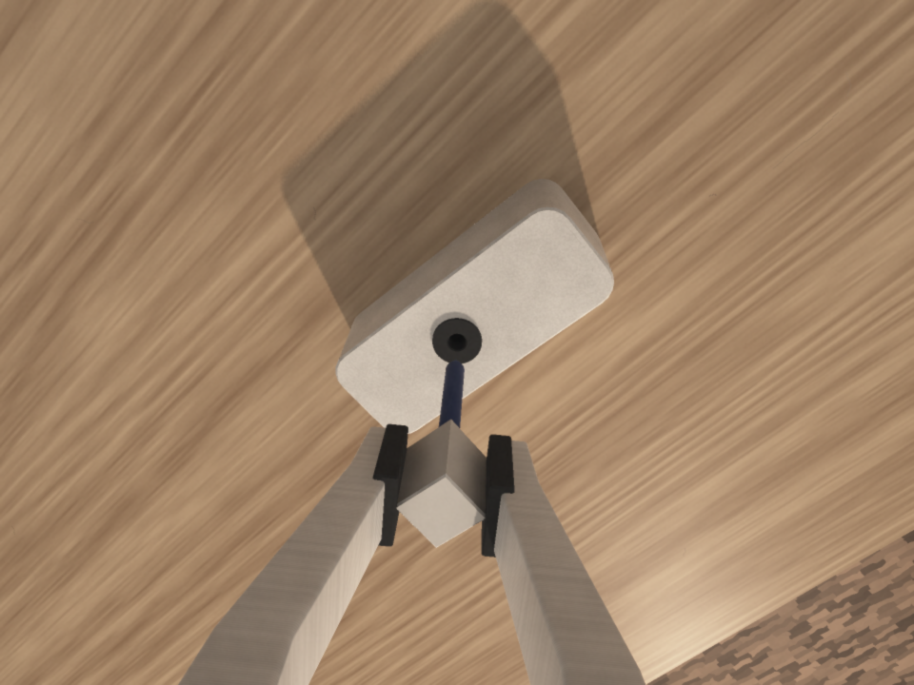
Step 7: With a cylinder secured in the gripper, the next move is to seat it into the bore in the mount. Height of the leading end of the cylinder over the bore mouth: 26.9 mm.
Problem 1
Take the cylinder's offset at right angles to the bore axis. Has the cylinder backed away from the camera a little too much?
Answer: No
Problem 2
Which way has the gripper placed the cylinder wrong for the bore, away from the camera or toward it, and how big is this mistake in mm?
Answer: Toward the camera, 5.7 mm.
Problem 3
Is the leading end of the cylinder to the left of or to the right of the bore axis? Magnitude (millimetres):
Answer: 0.3 mm right
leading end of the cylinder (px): (455, 364)
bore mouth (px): (457, 342)
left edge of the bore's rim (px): (447, 341)
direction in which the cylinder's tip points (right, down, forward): [0.05, -0.45, 0.89]
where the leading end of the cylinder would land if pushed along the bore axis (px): (459, 328)
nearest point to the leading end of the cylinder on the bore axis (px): (453, 379)
